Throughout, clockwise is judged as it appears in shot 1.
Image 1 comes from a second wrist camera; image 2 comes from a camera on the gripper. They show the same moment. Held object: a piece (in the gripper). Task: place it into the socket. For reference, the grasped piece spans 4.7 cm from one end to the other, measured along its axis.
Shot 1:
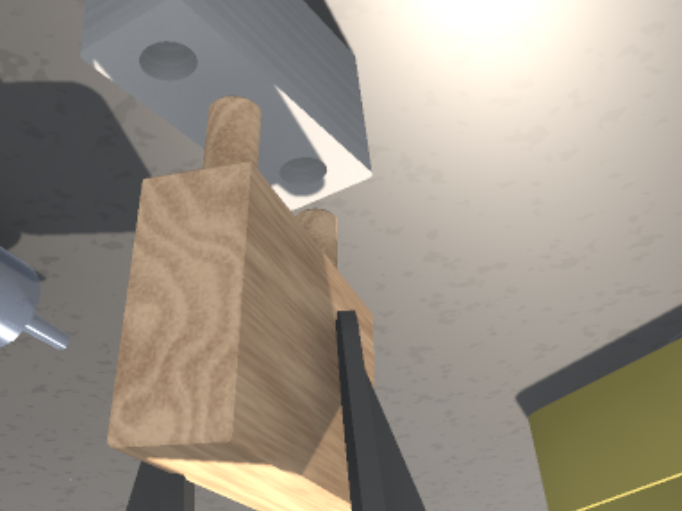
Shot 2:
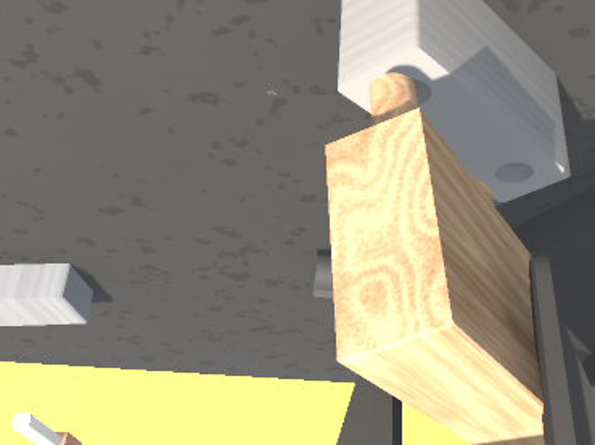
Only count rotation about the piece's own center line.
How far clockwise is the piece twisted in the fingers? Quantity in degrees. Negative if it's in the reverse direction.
-21

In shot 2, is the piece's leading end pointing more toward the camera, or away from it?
Away

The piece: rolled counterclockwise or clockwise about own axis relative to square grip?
Counterclockwise
